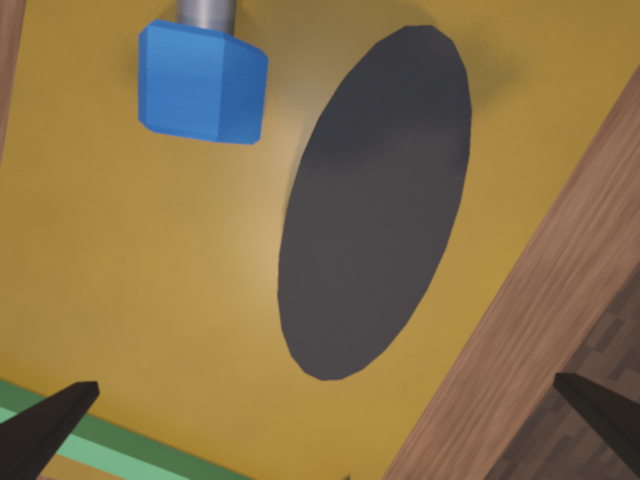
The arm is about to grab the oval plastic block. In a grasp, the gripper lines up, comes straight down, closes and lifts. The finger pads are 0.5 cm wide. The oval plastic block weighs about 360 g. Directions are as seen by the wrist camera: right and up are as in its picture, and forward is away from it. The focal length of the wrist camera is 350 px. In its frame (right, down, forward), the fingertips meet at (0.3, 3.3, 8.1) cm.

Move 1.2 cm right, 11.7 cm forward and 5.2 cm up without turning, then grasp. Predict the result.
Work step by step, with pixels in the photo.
Open fingertips: (252, 207) and (438, 207)
Their height above the table: 0.3 cm
Way in: clear.
The fingers overlap it by 3.2 cm from their tips.
Width at the pads: 8.2 cm
Once gripped, the pads press on it about 10° from head-on.
Weight: about 360 g
Center of mass: (362, 220), 0.5 cm horizontally from the middle of where it's gripped
The pads can hold that.
Answer: It's held firmly, and lifts cleanly.
